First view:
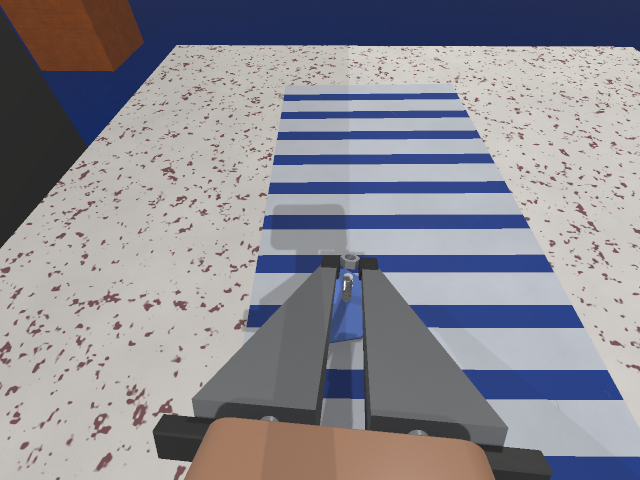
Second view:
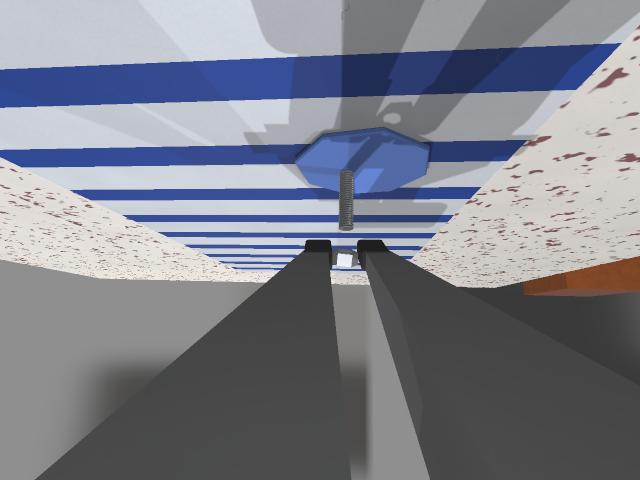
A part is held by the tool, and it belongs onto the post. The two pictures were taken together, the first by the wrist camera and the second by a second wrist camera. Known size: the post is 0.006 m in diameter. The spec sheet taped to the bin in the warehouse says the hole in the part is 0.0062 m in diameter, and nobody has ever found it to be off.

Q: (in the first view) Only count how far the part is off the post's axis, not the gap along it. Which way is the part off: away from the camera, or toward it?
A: away
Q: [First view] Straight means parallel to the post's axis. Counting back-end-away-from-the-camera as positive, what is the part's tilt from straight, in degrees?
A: 24 degrees
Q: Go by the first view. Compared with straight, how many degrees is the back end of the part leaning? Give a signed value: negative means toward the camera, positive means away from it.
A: +24°
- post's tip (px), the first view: [348, 276]
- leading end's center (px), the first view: [349, 265]
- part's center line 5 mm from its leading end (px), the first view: [350, 257]
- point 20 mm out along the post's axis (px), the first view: [350, 256]
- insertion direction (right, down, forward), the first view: [0.01, 0.65, 0.76]
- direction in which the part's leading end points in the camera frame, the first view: [-0.09, 0.89, 0.45]
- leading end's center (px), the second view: [345, 251]
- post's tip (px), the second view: [346, 229]
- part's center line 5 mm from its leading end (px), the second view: [343, 263]
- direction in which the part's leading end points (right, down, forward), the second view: [0.09, -0.98, -0.17]
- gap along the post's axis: 8.2 mm
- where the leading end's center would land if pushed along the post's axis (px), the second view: [345, 230]
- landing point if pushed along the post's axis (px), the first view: [348, 273]
